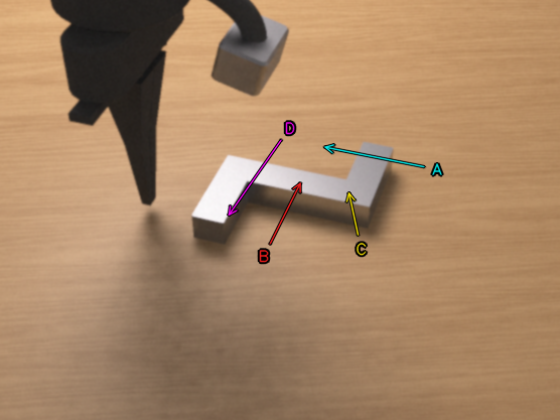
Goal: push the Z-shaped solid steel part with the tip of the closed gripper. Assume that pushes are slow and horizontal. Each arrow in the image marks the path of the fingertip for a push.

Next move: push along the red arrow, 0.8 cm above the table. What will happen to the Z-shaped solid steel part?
It slides along with almost no turn.
